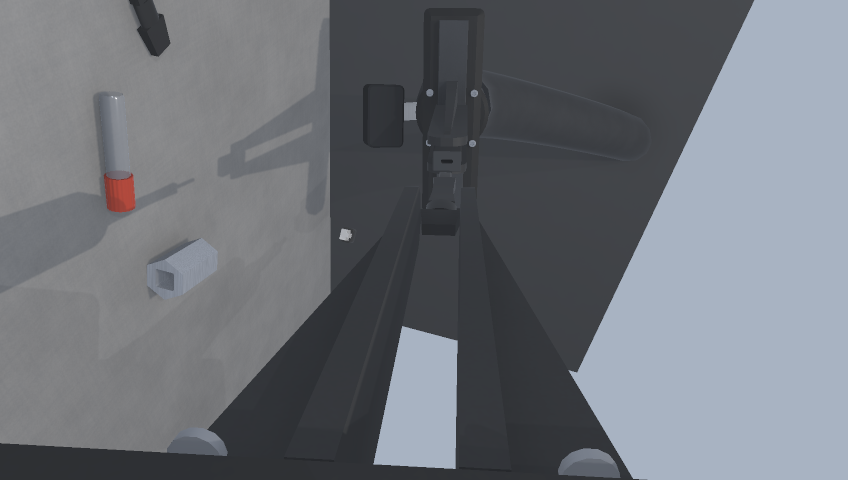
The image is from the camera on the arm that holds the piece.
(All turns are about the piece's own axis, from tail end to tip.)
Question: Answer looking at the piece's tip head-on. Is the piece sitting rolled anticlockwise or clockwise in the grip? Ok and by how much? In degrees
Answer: 0°
